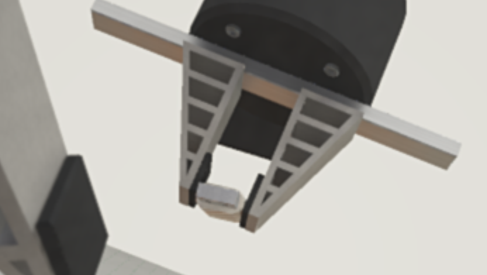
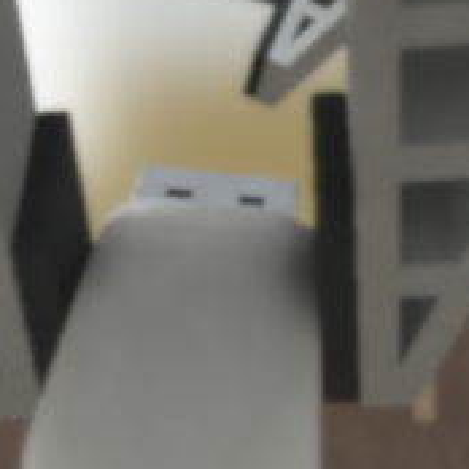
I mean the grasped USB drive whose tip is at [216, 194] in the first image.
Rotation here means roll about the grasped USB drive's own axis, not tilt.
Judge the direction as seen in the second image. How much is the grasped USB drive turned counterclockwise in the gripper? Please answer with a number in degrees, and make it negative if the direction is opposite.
-10
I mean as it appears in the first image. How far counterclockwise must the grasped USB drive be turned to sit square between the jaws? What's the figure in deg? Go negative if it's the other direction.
-10
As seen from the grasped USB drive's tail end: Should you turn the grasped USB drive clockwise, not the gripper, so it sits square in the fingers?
No
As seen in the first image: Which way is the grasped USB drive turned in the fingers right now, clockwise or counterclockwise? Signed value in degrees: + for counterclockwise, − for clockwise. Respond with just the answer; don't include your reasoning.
10
